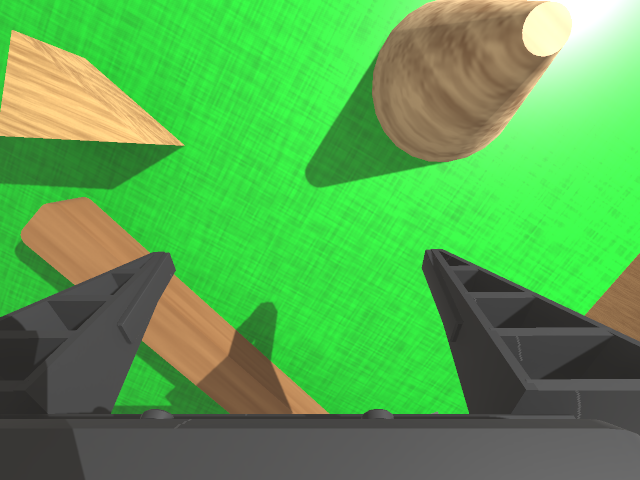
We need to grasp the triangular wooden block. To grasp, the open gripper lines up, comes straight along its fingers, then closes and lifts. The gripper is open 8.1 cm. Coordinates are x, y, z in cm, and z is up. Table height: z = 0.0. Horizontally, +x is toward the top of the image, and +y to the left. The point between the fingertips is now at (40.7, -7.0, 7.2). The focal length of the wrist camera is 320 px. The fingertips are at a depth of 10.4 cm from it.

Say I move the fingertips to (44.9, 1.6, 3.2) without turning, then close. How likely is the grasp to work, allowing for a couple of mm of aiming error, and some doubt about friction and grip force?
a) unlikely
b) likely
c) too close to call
b
